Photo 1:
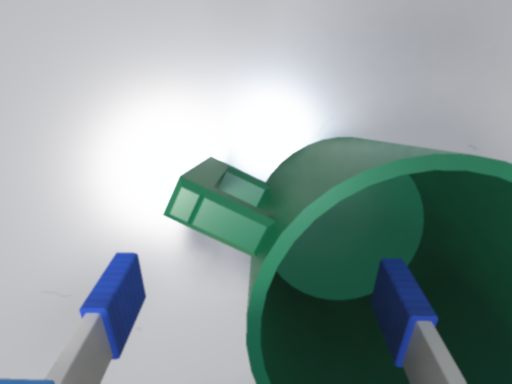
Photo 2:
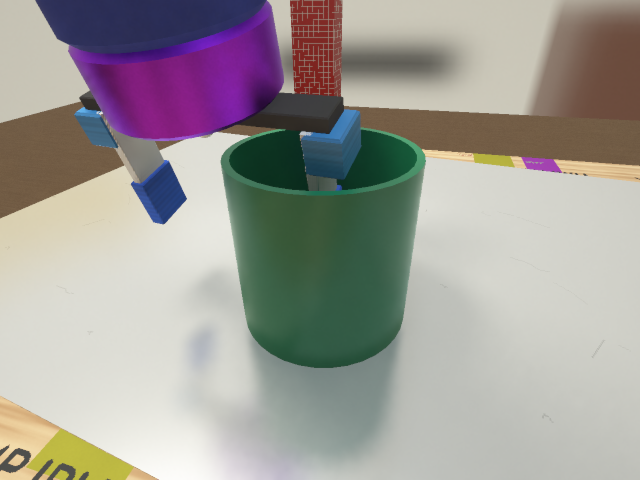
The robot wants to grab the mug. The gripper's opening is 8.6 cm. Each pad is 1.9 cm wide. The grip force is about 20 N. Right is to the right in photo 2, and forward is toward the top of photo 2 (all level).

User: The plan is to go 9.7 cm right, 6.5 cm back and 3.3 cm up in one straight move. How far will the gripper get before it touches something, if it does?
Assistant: About 1.9 cm
